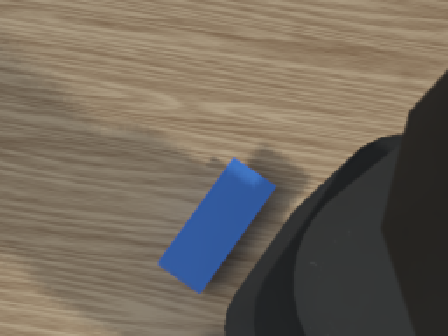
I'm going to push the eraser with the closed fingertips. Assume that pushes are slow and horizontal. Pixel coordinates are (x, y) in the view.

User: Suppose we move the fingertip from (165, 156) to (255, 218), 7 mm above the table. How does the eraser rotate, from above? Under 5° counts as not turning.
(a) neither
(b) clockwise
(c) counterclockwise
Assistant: b
